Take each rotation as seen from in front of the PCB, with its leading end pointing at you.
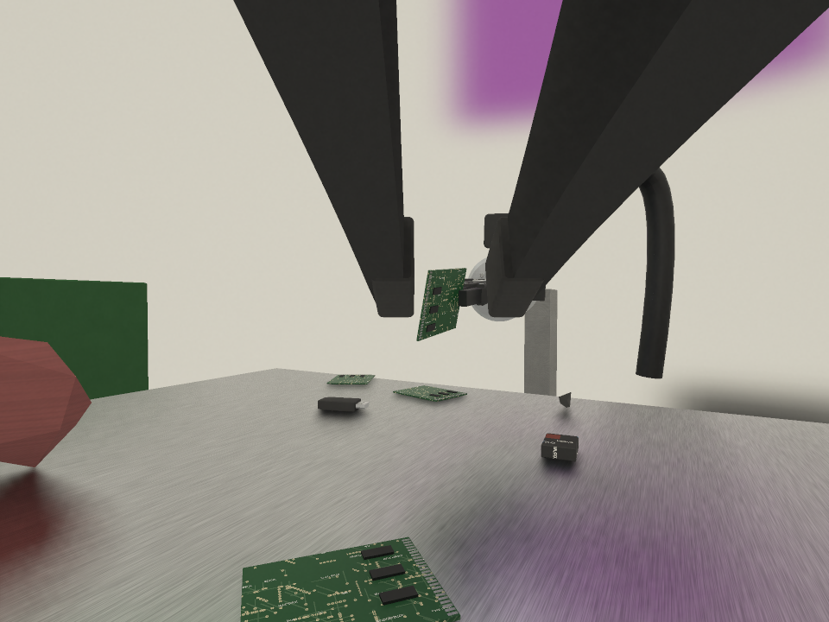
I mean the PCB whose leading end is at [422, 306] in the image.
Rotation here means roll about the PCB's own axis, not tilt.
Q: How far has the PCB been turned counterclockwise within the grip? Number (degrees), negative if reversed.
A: -10
